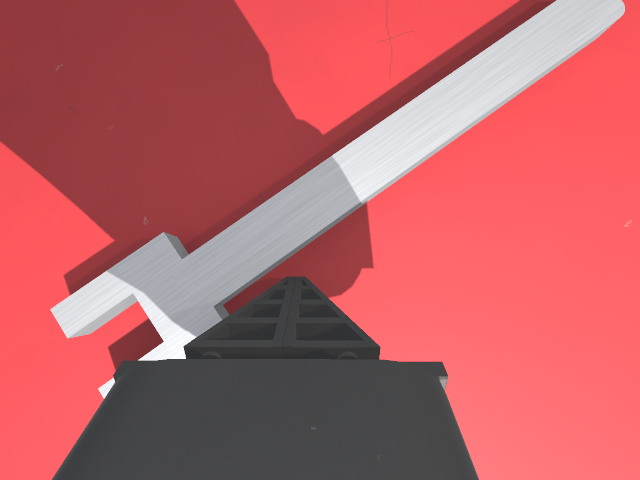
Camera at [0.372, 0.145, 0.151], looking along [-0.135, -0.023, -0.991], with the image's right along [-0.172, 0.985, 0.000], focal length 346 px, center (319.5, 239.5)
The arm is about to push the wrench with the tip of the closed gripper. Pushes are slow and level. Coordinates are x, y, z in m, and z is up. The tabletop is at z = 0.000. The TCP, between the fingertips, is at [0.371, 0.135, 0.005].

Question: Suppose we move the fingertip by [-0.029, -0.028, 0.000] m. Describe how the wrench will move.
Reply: It slides, and turns clockwise by about 15° (seen from above).
